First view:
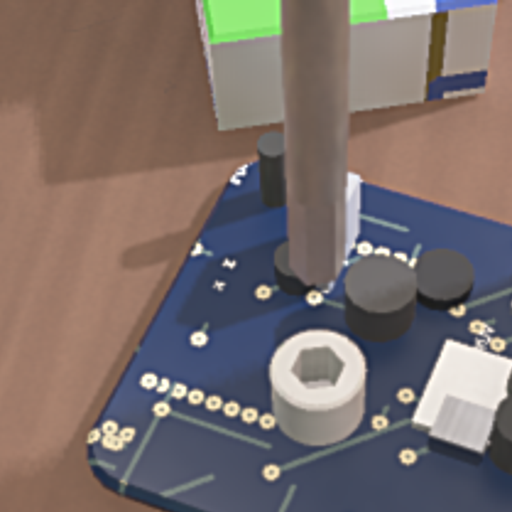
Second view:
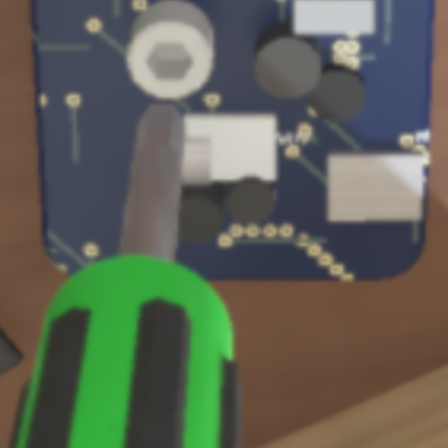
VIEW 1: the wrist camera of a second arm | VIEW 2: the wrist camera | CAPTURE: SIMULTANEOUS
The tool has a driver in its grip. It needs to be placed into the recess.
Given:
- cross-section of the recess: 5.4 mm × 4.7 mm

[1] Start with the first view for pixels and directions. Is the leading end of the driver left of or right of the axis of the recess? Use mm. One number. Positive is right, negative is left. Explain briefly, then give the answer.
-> Tip at [317, 266], recess at [318, 367]
Gap along the axis ≈ 15.0 mm
Pushed straight in, it lands at [318, 367]
Its miss has a component of 0.6 px right
Scale that way ≈ 10.44 px/mm
Offset = 0.6 / 10.44 = 0.1 mm
Final answer: 0.1
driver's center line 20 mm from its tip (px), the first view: [315, 85]
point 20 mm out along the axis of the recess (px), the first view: [316, 226]
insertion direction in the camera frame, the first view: [0.04, 0.42, 0.91]
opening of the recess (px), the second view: [169, 61]
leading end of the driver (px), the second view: [162, 122]
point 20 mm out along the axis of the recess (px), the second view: [160, 143]
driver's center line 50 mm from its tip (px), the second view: [128, 412]
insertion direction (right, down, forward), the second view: [0.00, -0.37, 0.93]
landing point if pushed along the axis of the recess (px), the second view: [169, 62]
